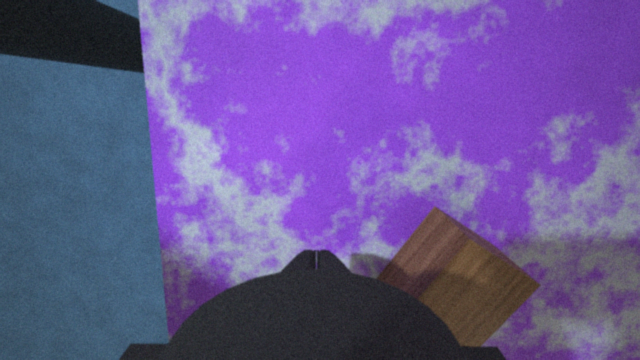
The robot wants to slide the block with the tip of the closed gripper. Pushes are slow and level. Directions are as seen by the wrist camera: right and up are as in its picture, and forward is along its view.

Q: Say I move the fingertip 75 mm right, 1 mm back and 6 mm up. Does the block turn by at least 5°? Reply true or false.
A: true

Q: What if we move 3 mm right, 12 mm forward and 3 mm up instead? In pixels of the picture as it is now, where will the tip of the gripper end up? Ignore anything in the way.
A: [322, 252]

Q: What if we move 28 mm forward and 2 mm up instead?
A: [316, 246]

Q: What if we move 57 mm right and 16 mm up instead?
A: [439, 228]

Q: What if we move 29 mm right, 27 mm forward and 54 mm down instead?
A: [369, 347]

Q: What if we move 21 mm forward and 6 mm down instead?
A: [316, 263]
